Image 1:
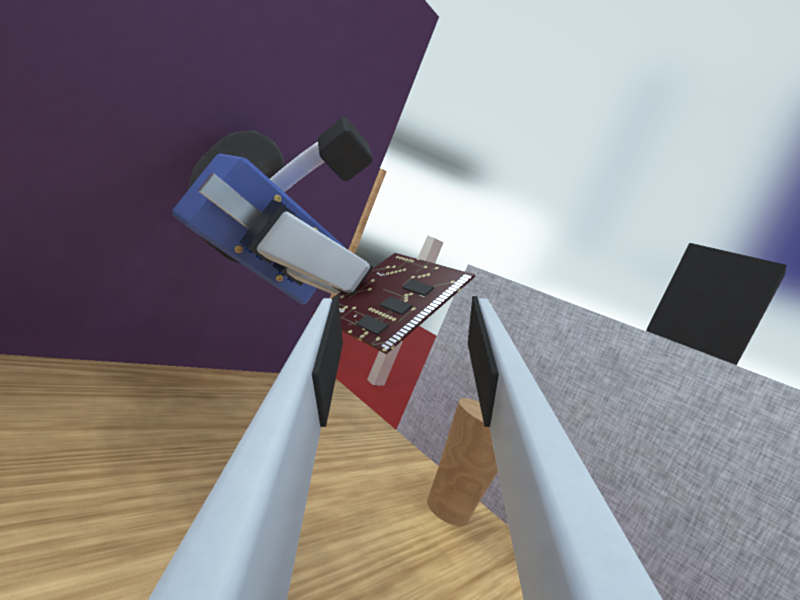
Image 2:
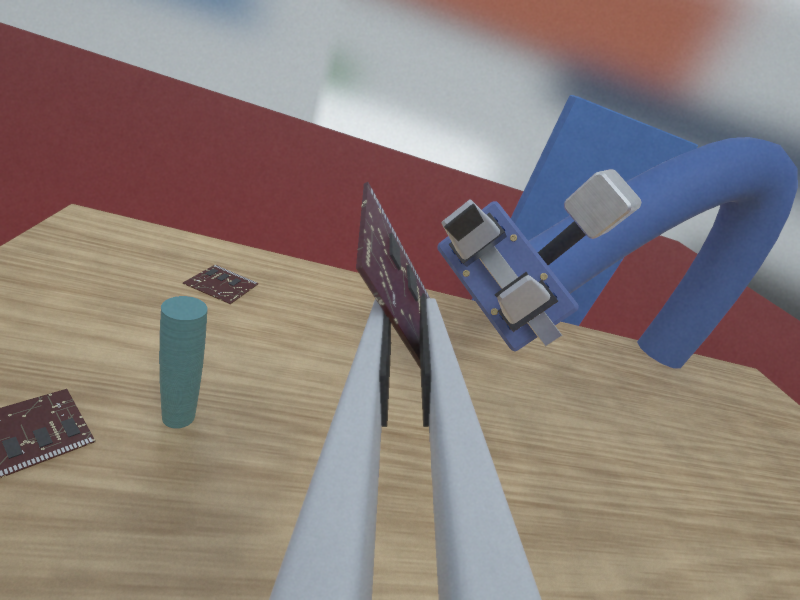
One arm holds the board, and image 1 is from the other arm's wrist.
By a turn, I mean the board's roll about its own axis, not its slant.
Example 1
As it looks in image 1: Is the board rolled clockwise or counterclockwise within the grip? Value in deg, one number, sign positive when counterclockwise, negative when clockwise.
-25
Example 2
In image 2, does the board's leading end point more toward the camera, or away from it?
Away
